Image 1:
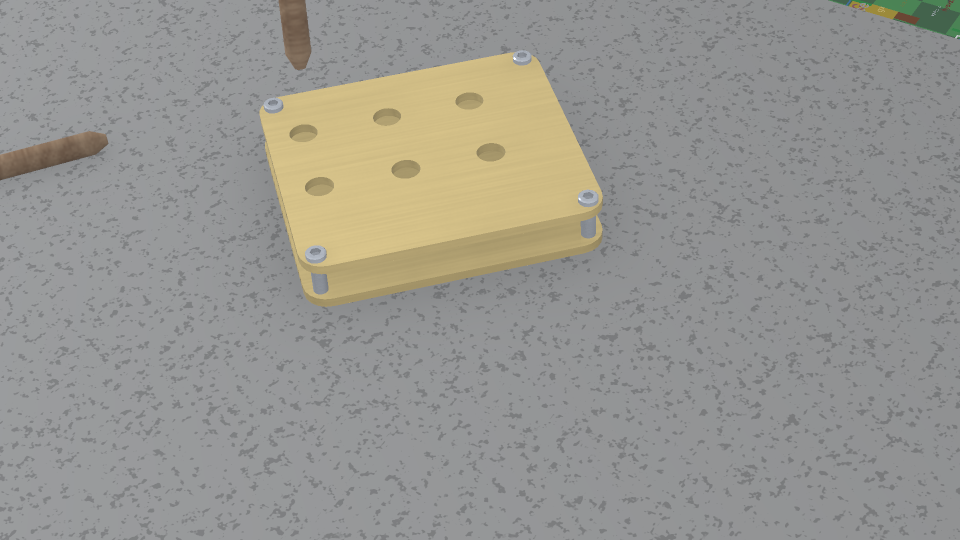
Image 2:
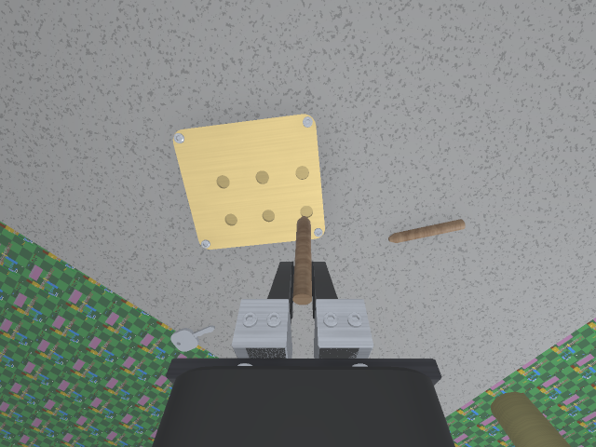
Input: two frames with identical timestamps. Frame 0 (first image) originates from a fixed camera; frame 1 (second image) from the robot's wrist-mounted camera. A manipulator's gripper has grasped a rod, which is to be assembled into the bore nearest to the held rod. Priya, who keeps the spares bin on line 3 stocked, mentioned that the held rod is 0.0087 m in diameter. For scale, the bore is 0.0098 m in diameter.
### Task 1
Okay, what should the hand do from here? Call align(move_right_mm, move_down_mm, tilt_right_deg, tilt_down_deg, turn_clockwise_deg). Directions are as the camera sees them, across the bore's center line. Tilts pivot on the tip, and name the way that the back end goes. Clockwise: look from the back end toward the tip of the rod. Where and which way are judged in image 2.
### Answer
align(2.1, 3.8, 1, -21, 0)

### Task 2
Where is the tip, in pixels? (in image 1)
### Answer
(300, 68)

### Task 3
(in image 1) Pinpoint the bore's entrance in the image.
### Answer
(303, 133)

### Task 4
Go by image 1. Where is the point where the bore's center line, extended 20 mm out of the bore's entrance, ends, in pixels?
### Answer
(296, 87)

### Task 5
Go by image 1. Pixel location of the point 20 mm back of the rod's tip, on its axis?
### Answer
(293, 9)

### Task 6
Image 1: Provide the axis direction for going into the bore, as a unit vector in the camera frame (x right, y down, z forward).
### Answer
[0.04, 0.73, 0.68]

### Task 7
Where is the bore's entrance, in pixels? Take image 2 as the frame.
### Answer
(306, 211)

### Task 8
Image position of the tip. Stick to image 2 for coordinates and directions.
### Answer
(303, 218)

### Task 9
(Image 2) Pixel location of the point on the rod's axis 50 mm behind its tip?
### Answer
(302, 280)

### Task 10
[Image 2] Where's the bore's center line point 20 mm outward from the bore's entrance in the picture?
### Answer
(306, 219)

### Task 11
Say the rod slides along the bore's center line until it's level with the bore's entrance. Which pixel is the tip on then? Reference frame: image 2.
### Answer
(303, 206)

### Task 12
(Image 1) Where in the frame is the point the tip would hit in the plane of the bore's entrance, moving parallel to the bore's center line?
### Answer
(310, 139)
